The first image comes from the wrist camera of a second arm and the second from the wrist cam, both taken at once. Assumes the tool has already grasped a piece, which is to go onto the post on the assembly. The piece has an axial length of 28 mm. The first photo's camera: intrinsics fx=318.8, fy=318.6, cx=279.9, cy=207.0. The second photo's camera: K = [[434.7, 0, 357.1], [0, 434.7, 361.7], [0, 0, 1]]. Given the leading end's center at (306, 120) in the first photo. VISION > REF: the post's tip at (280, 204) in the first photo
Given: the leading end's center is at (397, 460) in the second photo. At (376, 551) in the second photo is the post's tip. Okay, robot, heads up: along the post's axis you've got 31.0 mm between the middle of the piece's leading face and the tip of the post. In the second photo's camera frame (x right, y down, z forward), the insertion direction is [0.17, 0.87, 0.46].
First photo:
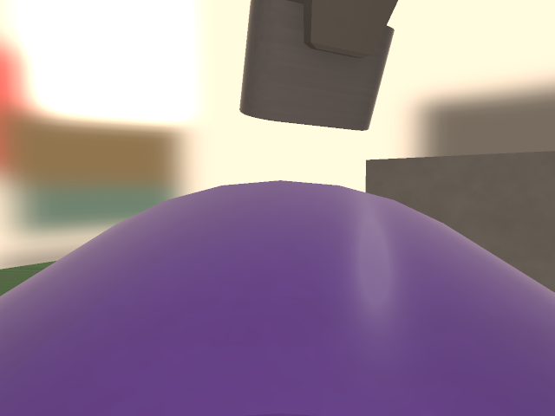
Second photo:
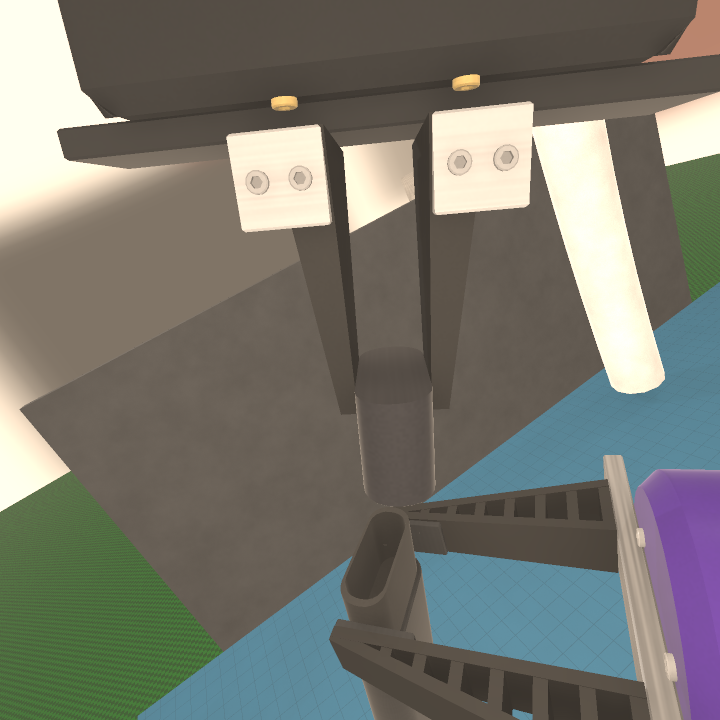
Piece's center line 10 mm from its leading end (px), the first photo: (312, 85)
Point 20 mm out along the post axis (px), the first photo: (280, 150)
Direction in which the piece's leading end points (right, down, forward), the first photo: [-0.15, 0.91, 0.39]
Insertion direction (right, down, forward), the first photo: [0.00, 0.93, 0.36]
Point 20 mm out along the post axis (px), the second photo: (366, 504)
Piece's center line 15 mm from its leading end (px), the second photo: (394, 413)
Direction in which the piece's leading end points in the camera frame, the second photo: [0.09, 0.94, 0.34]
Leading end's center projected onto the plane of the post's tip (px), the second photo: (410, 535)
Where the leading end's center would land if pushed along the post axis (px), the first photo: (303, 213)

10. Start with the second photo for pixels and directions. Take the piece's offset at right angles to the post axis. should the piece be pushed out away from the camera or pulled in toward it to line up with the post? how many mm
pulled in toward the camera, 4 mm

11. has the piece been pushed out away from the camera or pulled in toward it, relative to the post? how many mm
pushed out away from the camera, 4 mm

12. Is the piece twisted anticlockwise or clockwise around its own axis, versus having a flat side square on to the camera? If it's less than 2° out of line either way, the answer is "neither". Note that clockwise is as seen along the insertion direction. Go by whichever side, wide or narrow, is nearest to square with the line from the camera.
neither

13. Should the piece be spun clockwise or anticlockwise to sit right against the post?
clockwise

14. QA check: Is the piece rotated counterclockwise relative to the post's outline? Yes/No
Yes

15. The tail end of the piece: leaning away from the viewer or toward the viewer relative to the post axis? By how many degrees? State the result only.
7.4° away

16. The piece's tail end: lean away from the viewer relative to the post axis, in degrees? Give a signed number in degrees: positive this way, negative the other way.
+7.4
